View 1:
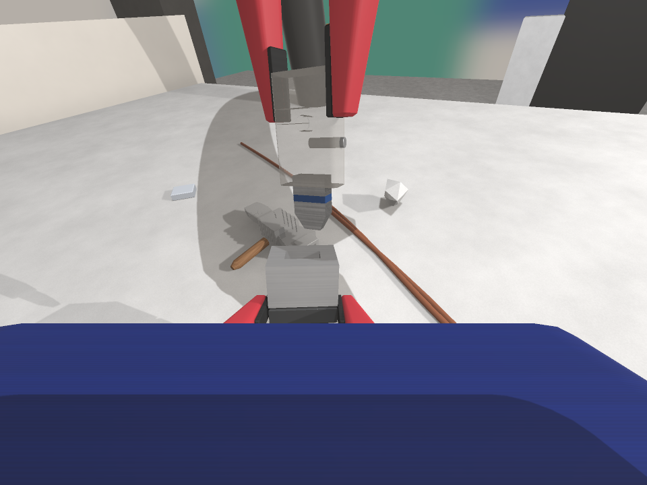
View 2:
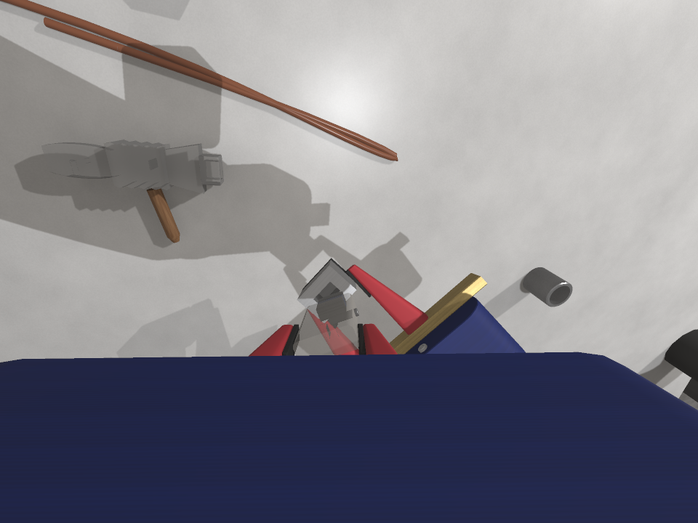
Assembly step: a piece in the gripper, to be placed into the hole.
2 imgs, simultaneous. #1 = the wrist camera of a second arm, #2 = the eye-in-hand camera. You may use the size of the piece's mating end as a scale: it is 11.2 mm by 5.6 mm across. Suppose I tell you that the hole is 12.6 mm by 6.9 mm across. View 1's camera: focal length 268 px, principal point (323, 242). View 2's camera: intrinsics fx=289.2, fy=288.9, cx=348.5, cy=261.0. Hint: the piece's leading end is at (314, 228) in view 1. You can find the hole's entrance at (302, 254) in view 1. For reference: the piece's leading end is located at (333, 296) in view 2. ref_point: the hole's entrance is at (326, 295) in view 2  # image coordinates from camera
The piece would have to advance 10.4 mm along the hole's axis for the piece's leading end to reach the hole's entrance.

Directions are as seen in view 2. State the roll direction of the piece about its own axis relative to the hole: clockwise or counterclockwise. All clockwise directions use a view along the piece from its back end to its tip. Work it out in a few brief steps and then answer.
Across its tip, its midline runs from (327, 298) to (339, 294)
Matched to the hole, that would run from (329, 301) to (337, 292)
So it's rolled about 27° clockwise
Answer: Clockwise

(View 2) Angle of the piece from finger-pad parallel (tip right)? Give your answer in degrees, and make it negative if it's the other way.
0

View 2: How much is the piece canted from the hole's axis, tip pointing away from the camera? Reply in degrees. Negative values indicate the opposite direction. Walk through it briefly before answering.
Tip at (333, 296)
30 mm back along its center line: (329, 324)
If it were straight, that would be at (330, 321)
The difference has a component of 3.2 px farther from the camera
At about 2.59 px/mm, that's 3.2 / 2.59 = 1.2 mm
Its back end leans asin(1.2 / 30) = 2° that way, so its tip points closer to the camera
Answer: -2

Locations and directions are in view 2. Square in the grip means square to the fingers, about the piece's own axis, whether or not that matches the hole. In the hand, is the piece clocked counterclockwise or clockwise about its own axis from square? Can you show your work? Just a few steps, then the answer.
Across its tip, its midline runs from (327, 298) to (339, 294)
Square in the fingers, that would run from (327, 296) to (339, 296)
So it's rolled about 19° counterclockwise
Answer: Counterclockwise

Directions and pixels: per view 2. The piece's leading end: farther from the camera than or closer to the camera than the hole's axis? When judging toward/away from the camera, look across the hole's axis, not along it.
Closer

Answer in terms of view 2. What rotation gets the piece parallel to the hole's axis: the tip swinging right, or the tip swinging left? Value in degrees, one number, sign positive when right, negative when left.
0

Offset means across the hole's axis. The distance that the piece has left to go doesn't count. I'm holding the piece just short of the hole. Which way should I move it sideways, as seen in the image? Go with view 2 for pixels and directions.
Left.
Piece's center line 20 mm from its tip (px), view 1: (311, 168)
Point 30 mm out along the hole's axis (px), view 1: (300, 169)
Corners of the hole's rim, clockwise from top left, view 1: (285, 251), (319, 250), (320, 258), (284, 259)
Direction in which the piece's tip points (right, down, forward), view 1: [0.03, 0.93, 0.37]
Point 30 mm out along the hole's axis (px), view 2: (322, 316)
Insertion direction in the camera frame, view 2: [-0.02, -0.17, 0.98]
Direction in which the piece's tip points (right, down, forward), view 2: [0.00, -0.21, 0.98]
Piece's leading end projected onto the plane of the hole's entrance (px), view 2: (334, 290)
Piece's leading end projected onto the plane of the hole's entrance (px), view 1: (314, 255)

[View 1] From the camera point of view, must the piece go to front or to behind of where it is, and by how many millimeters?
To behind, 1.2 mm

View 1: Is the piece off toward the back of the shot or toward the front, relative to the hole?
Toward the front

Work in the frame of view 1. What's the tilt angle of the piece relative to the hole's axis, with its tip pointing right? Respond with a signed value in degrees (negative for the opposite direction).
+2

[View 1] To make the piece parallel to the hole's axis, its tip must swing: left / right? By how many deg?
2° left

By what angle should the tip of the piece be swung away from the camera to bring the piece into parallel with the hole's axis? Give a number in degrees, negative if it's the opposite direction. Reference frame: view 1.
-1
